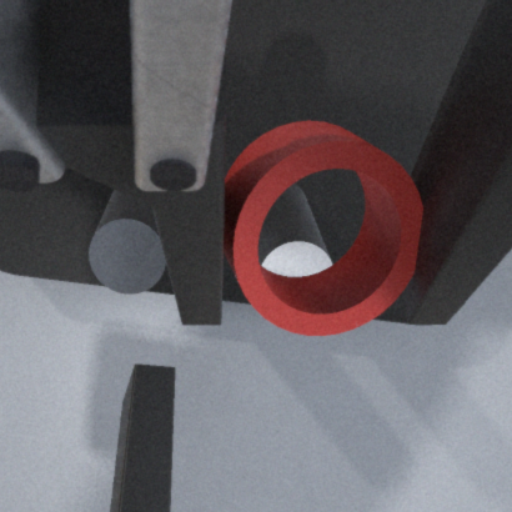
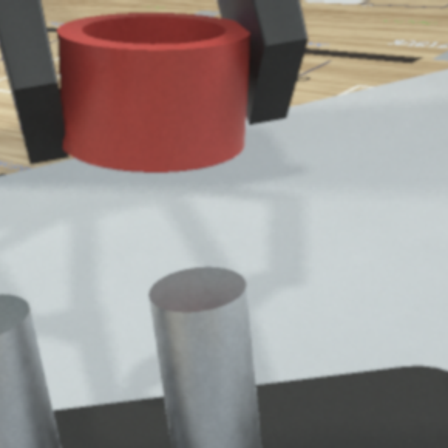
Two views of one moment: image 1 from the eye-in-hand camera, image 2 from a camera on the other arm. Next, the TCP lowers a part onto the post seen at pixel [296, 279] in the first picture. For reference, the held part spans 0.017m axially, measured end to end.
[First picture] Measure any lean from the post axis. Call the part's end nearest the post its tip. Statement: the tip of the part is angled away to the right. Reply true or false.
false

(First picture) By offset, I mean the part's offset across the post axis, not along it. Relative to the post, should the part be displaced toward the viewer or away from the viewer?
Away from the viewer

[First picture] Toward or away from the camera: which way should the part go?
Away from the camera

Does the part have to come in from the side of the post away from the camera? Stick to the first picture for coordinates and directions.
No
